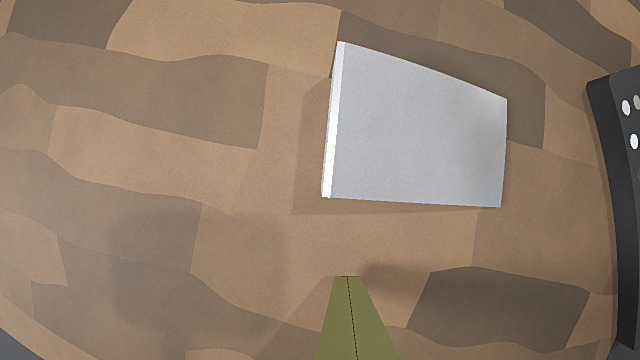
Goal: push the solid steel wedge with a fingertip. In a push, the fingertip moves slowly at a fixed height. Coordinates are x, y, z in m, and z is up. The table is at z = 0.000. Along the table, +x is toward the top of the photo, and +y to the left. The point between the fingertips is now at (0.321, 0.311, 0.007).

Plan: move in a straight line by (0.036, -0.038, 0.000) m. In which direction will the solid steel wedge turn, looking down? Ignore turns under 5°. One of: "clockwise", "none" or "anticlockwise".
anticlockwise
